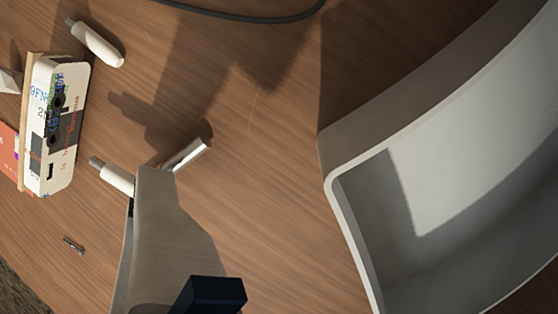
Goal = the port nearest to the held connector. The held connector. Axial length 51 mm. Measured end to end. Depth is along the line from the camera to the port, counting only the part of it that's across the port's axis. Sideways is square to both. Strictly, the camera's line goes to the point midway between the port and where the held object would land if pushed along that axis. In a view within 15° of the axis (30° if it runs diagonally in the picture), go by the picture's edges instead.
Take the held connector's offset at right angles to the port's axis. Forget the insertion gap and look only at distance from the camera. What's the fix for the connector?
Move it toward the camera.
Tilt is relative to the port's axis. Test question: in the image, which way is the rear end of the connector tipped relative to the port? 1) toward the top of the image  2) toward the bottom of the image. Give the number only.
2
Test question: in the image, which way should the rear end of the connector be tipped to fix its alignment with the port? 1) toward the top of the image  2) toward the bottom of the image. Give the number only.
1
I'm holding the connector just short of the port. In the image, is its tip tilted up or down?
Up
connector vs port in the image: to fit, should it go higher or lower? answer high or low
low
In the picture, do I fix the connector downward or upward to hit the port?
Fix it downward in the picture.
